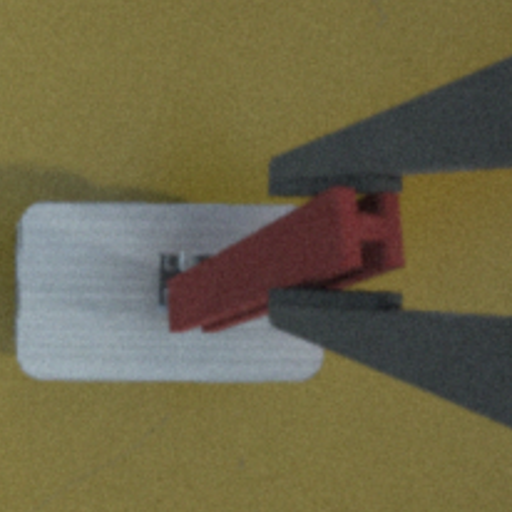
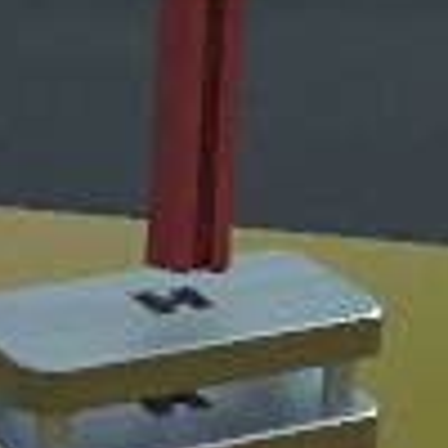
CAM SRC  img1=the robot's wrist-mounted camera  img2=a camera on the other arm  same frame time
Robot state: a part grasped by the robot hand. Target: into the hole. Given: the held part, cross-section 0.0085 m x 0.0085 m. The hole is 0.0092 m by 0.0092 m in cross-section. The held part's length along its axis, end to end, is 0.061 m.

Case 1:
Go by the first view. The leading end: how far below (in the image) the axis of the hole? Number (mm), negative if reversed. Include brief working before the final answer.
Leading end at (191, 307), hole at (186, 281)
Gap along the axis ≈ 5.6 mm
Pushed straight in, it lands at (184, 305)
Its miss has a component of 23.5 px toward the bottom of the picture
Scale that way ≈ 5.91 px/mm
Offset = 23.5 / 5.91 = 4.0 mm
=> 4.0
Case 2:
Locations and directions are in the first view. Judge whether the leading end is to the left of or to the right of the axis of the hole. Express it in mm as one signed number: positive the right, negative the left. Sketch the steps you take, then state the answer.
Leading end at (191, 307), hole at (186, 281)
Gap along the axis ≈ 5.6 mm
Pushed straight in, it lands at (184, 305)
Its miss has a component of 1.5 px to the left
Scale that way ≈ 5.65 px/mm
Offset = 1.5 / 5.65 = 0.3 mm
=> -0.3
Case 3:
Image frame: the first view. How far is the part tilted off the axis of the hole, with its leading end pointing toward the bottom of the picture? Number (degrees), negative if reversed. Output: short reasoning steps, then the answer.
Leading end at (191, 307)
50 mm back along its center line: (327, 246)
If it were straight, that would be at (274, 330)
The difference has a component of 83.3 px toward the top of the picture
At about 8.71 px/mm, that's 83.3 / 8.71 = 9.6 mm
Its back end leans asin(9.6 / 50) = 11° that way, so its leading end points toward the bottom of the picture
=> 11
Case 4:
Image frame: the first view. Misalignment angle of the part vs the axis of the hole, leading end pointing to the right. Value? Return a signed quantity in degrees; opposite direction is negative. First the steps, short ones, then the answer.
Leading end at (191, 307)
50 mm back along its center line: (327, 246)
If it were straight, that would be at (274, 330)
The difference has a component of 55.3 px to the right
At about 7.93 px/mm, that's 55.3 / 7.93 = 7.0 mm
Its back end leans asin(7.0 / 50) = 8° that way, so its leading end points to the left
=> -8
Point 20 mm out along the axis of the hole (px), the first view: (211, 285)
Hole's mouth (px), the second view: (174, 298)
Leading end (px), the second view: (187, 269)
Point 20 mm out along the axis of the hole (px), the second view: (177, 161)
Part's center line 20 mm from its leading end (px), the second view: (194, 124)
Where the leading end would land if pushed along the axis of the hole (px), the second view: (186, 307)
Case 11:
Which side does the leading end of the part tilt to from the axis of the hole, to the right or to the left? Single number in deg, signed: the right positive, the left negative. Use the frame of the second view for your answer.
-2
